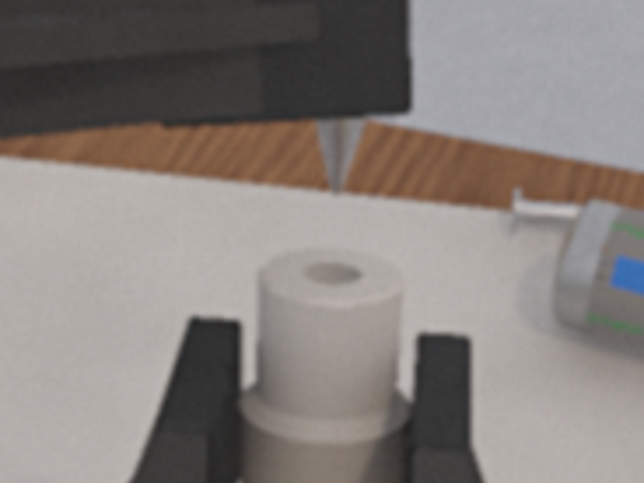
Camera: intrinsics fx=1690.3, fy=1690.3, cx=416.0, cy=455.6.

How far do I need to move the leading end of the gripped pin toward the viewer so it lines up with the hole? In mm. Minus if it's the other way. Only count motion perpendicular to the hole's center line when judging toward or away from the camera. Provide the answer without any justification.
-1.3
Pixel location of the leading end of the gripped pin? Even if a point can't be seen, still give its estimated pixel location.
(335, 194)
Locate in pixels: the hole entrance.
(331, 273)
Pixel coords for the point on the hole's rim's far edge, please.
(332, 262)
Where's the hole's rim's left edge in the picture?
(301, 271)
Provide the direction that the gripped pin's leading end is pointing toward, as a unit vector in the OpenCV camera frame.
[-0.07, 0.92, 0.39]
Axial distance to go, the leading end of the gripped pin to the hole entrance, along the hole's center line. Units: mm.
8.3 mm
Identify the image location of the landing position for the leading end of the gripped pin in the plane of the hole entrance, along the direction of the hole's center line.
(332, 278)
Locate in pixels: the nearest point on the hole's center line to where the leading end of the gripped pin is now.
(335, 190)
